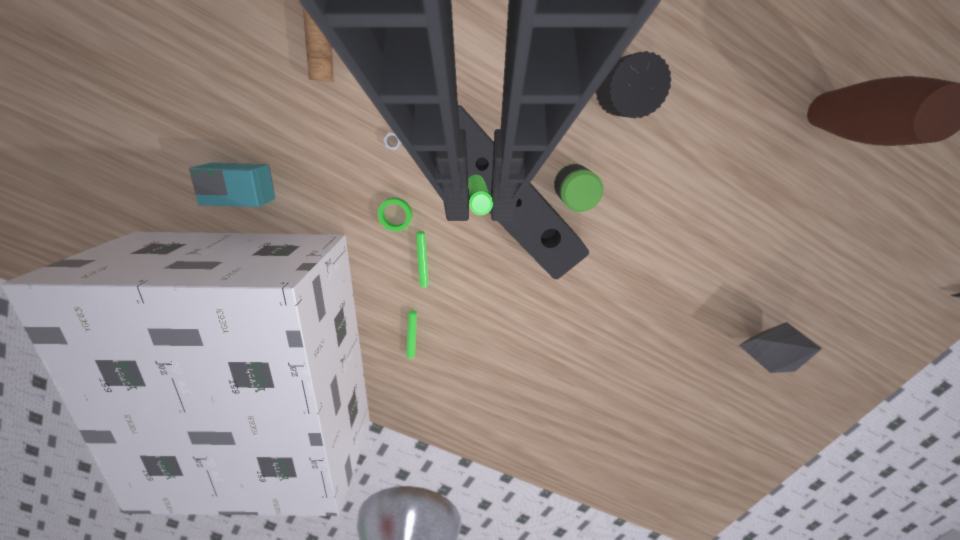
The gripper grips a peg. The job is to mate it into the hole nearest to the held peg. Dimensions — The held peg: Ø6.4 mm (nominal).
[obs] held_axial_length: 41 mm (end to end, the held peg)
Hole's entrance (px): (482,164)
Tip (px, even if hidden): (475,183)
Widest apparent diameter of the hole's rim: 13 px
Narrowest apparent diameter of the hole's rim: 13 px
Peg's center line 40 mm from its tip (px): (481,203)
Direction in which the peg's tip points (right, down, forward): [-0.05, -0.34, 0.94]

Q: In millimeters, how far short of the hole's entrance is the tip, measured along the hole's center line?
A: Unclear when looking along the axis: about 85 to 110 mm. A side view would help.
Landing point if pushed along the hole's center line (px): (477,152)

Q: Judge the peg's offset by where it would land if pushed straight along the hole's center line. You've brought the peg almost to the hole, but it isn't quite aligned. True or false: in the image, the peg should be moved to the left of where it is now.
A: False

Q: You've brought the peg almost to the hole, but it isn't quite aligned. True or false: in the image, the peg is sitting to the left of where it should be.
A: True

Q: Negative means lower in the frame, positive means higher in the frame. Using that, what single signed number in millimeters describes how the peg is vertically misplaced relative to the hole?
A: +6.7 mm

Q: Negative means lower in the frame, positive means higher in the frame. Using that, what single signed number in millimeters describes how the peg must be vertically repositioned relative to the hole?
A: -6.7 mm

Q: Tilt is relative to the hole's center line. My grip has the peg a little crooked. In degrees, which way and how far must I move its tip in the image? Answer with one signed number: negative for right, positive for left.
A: -3°

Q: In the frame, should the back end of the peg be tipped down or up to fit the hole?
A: down

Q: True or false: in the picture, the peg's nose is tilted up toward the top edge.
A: False
